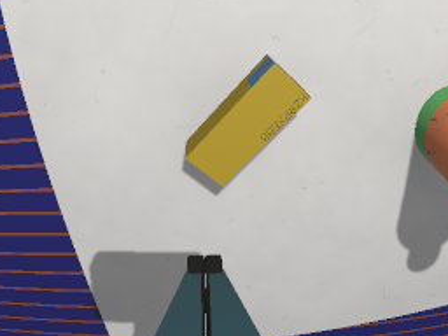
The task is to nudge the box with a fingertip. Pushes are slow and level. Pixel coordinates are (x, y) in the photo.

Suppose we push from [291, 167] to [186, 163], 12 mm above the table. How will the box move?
It slides, and turns clockwise by about 30° (seen from above).

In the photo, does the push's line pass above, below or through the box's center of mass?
Below it

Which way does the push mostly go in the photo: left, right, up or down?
left
